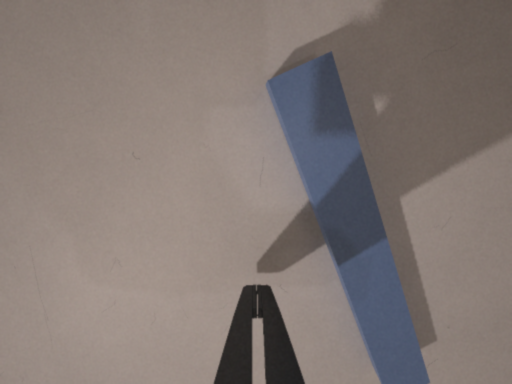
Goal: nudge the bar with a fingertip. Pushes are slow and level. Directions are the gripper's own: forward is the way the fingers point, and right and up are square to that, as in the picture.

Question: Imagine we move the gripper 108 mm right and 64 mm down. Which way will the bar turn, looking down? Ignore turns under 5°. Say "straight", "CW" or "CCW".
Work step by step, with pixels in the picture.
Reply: The push goes from (256, 288) to (452, 380).
In the picture, it goes mostly right.
The center of mass is at (357, 252).
The push's line passes below the center of mass.
Pushing right, below the center of mass, turns it counterclockwise.
Answer: CCW

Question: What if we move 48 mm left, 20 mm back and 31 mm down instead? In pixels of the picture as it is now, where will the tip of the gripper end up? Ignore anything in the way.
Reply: (150, 378)

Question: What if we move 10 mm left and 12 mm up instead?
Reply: (235, 267)

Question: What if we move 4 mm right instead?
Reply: (265, 288)
